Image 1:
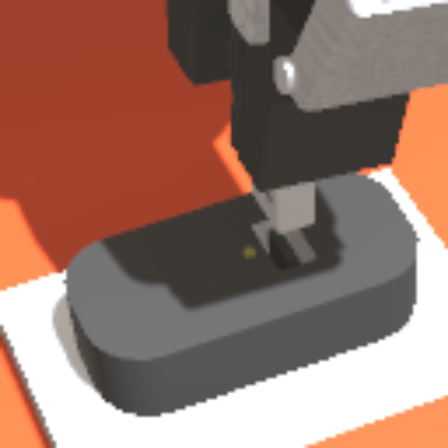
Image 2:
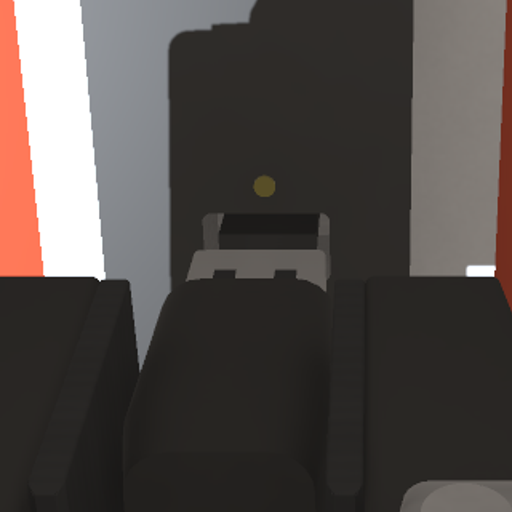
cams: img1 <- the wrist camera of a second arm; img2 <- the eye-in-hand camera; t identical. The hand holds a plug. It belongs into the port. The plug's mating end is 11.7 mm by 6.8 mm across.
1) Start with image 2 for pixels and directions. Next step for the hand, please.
It's lined up and straight, so slide it straight in.
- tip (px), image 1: (283, 207)
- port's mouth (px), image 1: (284, 241)
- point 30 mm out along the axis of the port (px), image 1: (278, 95)
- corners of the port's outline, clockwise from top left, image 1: (250, 225), (289, 213), (317, 258), (278, 271)
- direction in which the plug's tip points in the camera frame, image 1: [0.01, 0.58, 0.82]
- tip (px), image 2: (260, 283)
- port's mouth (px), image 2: (266, 247)
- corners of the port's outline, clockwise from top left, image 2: (202, 213), (329, 213), (330, 281), (205, 281)
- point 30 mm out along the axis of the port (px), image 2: (237, 414)
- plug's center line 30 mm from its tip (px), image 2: (228, 475)
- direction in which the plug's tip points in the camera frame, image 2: [-0.01, -0.38, 0.92]
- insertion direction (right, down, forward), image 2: [0.00, -0.38, 0.92]
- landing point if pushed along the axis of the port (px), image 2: (267, 248)
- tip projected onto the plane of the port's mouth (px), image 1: (284, 241)
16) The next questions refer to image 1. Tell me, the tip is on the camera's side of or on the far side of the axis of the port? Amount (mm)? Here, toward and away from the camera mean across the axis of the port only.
0.0 mm
